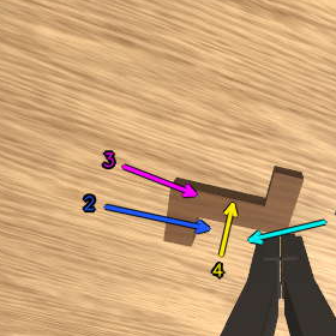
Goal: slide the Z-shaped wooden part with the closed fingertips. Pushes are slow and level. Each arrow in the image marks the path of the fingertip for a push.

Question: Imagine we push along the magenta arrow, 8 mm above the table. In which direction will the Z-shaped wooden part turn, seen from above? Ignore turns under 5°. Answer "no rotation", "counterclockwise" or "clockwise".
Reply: no rotation
